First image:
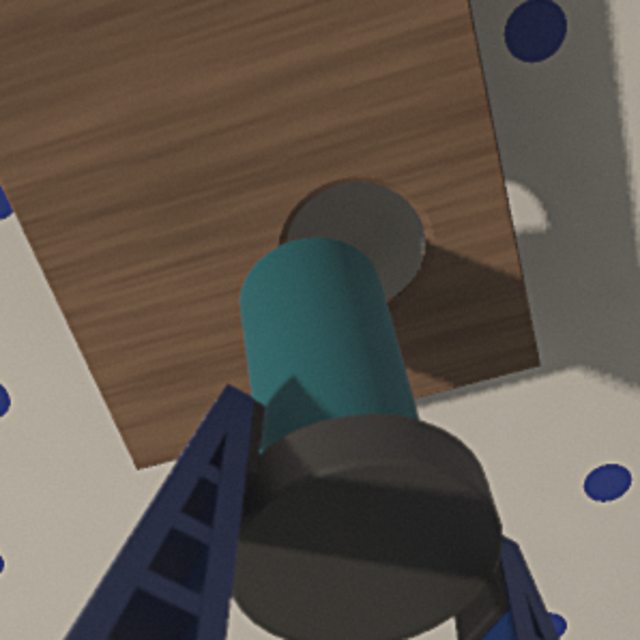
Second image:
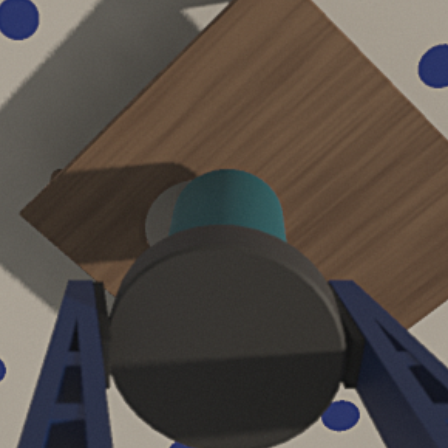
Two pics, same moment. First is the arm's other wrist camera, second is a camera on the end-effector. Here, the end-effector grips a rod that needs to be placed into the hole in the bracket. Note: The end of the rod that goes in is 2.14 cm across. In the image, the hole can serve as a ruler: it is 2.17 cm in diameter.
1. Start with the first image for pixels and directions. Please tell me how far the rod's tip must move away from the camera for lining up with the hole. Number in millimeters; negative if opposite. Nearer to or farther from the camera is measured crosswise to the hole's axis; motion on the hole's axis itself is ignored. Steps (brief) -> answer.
The first image: tip at (309, 294), hole at (356, 252)
The second image: tip at (227, 218), hole at (196, 229)
Let g be the gap along the axis, d the offset away from the first image's camera, and s the offset to the right in the first image
s ≈ -7.7 mm
In the first image it looks 5.1 mm out along the axis: 0.45 g + 0.89 d + 0.04 s = 5.1
In the second image it looks -1.1 mm out along the axis: 0.42 g - 0.83 d + 0.36 s = -1.1
Solving: g = 8.0 mm, d = 2.0 mm
=> -2.0
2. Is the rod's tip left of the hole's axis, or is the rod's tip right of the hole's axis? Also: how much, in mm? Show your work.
Tip at (309, 294), hole at (356, 252)
Gap along the axis ≈ 8.0 mm
Pushed straight in, it lands at (308, 269)
Its miss has a component of 49.9 px left
Scale that way ≈ 6.47 px/mm
Offset = 49.9 / 6.47 = 7.7 mm
=> 7.7 mm left
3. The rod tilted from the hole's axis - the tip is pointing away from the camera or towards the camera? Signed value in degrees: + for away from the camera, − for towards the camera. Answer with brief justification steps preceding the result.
Tip at (309, 294)
50 mm back along its center line: (359, 534)
If it were straight, that would be at (324, 499)
The difference has a component of 41.0 px away from the camera
At about 6.55 px/mm, that's 41.0 / 6.55 = 6.3 mm
Its back end leans asin(6.3 / 50) = 7° that way, so its tip points towards the camera
=> -7
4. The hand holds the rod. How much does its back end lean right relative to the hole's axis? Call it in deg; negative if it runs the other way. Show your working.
Tip at (309, 294)
50 mm back along its center line: (359, 534)
If it were straight, that would be at (324, 499)
The difference has a component of 31.1 px right
At about 8.44 px/mm, that's 31.1 / 8.44 = 3.7 mm
Its back end leans asin(3.7 / 50) = 4° that way, so its tip points left
=> 4
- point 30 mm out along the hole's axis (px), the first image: (370, 353)
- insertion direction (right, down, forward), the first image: [-0.03, -0.62, 0.78]
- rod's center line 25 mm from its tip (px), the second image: (225, 268)
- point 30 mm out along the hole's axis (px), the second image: (211, 299)
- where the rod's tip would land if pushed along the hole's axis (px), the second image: (222, 202)
